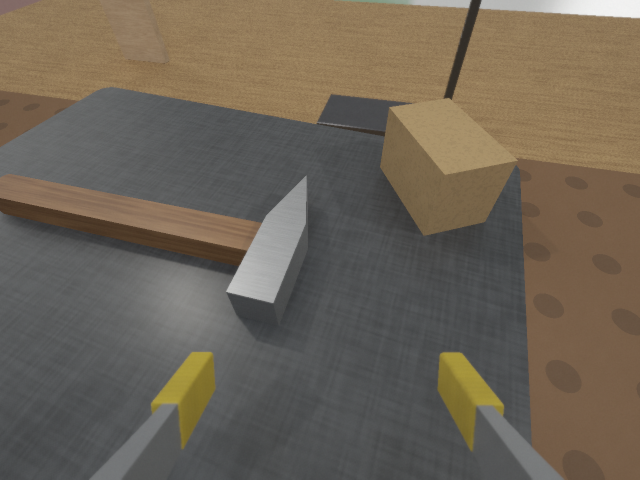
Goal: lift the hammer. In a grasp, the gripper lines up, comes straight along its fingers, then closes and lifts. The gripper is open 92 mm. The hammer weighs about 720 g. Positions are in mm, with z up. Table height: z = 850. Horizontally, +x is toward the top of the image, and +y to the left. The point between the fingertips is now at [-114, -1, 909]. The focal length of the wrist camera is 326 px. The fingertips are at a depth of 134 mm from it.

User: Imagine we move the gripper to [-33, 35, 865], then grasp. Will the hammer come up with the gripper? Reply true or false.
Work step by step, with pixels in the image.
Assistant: Open fingertips: [202, 270] and [338, 270]
Their height above the table: 15 mm
Way in: clear.
The fingers overlap it by 31 mm from their tips.
Width at the pads: 37 mm
Once gripped, the pads press on it head-on.
Weight: about 720 g
Center of mass: [258, 247]
The pads can hold that.
Answer: true
